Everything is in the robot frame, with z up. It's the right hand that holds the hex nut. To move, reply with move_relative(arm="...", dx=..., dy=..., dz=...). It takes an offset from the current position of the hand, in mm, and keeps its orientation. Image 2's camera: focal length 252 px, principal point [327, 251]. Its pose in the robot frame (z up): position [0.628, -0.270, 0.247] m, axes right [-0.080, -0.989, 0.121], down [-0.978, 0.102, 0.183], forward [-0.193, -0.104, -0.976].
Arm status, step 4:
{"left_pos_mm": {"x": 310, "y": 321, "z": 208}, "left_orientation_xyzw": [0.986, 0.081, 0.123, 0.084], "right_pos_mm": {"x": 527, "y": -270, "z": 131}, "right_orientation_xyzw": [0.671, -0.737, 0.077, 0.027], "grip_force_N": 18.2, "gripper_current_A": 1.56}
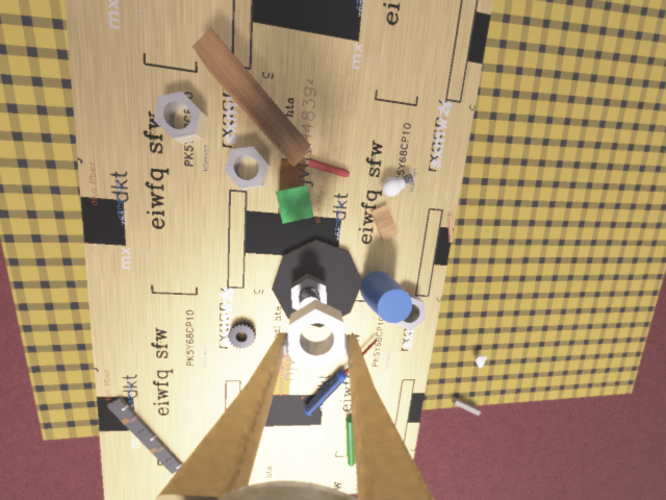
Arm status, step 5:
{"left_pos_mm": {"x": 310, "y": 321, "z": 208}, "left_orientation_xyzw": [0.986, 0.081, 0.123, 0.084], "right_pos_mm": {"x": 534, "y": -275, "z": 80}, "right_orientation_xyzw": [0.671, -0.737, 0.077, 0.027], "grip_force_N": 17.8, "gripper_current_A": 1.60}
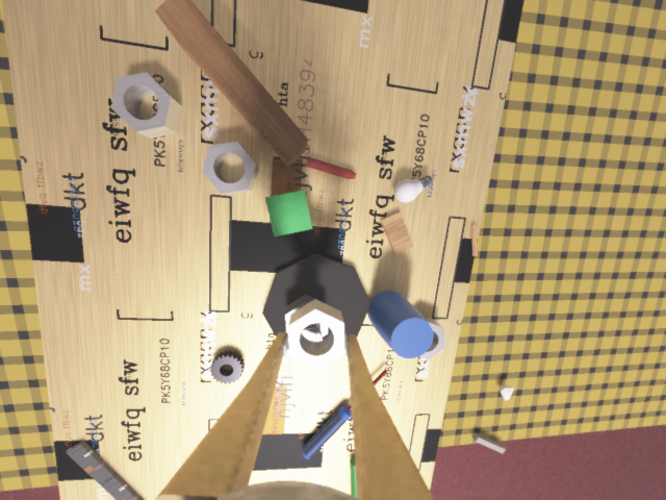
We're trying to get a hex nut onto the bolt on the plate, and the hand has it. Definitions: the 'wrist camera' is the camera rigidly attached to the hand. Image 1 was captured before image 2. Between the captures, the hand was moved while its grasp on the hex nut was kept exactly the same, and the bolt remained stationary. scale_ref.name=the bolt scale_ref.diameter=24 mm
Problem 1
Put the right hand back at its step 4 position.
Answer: move_relative(arm="right", dx=-7, dy=5, dz=51)
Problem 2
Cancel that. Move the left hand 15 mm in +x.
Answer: move_relative(arm="left", dx=15, dy=0, dz=0)
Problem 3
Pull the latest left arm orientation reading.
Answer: [0.986, 0.081, 0.123, 0.084]
